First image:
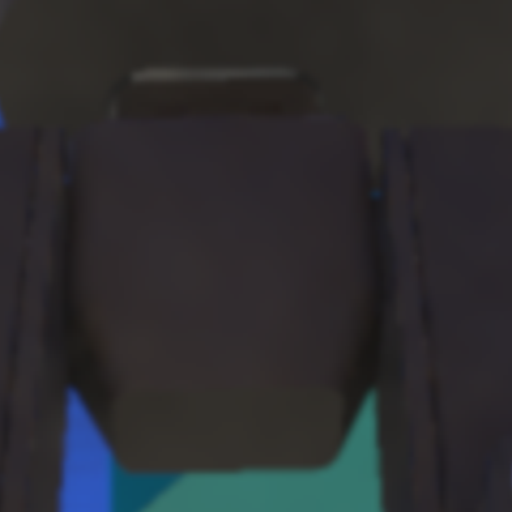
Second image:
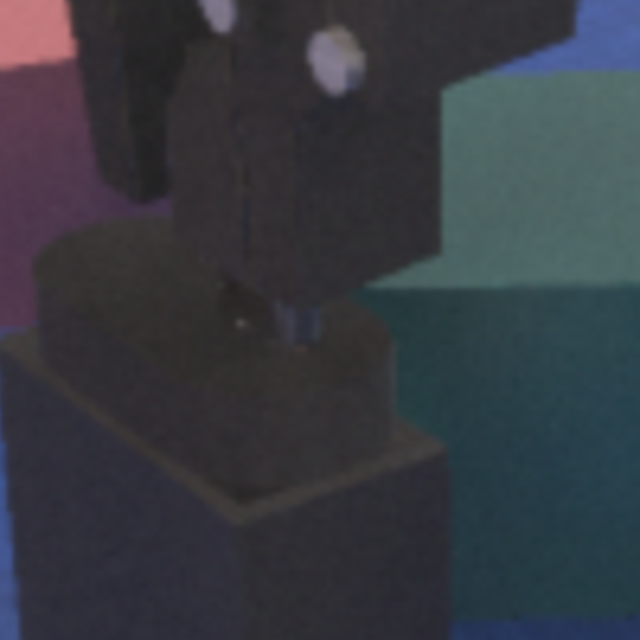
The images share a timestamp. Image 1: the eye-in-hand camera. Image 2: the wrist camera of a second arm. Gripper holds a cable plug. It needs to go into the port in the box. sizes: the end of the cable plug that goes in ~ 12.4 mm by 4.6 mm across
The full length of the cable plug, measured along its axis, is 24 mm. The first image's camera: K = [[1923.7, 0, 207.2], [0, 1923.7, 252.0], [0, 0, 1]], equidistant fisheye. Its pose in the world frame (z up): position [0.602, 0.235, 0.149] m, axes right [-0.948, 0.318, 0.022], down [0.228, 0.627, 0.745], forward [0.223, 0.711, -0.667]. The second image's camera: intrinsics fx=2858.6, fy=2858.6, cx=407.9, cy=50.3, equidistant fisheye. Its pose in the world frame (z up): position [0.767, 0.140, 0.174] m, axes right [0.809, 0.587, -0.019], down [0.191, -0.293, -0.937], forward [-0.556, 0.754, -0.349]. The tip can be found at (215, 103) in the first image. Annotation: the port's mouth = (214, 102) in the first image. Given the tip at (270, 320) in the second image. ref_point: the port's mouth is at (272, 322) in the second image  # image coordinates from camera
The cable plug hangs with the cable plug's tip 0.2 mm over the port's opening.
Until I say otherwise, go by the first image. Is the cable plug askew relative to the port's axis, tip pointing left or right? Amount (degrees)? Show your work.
Tip at (215, 103)
20 mm back along its center line: (225, 364)
If it were straight, that would be at (224, 364)
The difference has a component of 0.6 px right
At about 18.89 px/mm, that's 0.6 / 18.89 = 0.0 mm
Its back end leans asin(0.0 / 20) = 0° that way
Answer: 0°
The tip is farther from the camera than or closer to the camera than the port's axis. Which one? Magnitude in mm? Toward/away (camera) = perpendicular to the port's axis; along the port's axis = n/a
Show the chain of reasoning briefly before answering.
The first image: tip at (215, 103), port at (214, 102)
The second image: tip at (270, 320), port at (272, 322)
Let g be the gap along the axis, d the offset away from the first image's camera, and s the offset to the right in the first image
s ≈ 0.0 mm
In the first image it looks 0.0 mm out along the axis: 0.69 g + 0.72 d = 0.0
In the second image it looks -0.1 mm across the axis (right is positive): 0.83 d - 0.55 s = -0.1
Solving: g = 0.1 mm, d = -0.1 mm
Answer: 0.1 mm closer
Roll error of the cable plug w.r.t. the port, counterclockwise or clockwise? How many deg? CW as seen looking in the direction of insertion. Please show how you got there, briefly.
Across its tip, its midline runs from (113, 105) to (317, 101)
Matched to the port, that would run from (113, 105) to (317, 101)
So it's rolled about 0°
Answer: 0°
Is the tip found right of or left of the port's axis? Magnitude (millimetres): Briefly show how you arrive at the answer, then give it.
Tip at (215, 103), port at (214, 102)
Gap along the axis ≈ 0.2 mm
Pushed straight in, it lands at (215, 101)
Its miss has a component of 0.8 px right
Scale that way ≈ 16.67 px/mm
Offset = 0.8 / 16.67 = 0.0 mm
Answer: 0.0 mm
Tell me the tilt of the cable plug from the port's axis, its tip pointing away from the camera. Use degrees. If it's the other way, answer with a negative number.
0
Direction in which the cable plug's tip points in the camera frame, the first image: [-0.02, -0.74, 0.67]
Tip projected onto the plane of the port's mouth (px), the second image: (270, 322)
